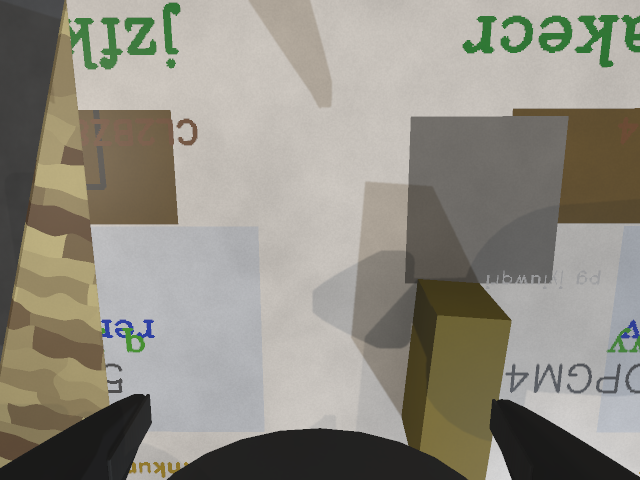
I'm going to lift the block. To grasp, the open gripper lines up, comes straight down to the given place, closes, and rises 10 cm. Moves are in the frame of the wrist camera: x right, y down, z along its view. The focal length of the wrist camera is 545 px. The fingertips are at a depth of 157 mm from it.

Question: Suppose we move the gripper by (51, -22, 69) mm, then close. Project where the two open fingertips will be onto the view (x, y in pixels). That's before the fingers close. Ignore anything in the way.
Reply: (326, 303) and (562, 306)

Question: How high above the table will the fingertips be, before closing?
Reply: 14 mm

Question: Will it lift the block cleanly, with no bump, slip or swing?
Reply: Yes

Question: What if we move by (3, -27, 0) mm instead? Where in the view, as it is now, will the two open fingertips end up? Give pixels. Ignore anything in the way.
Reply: (161, 316) and (500, 321)

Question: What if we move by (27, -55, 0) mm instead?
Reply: (245, 219) and (584, 223)

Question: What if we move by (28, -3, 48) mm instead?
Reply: (265, 361) and (525, 365)

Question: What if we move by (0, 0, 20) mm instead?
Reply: (169, 390) and (471, 394)
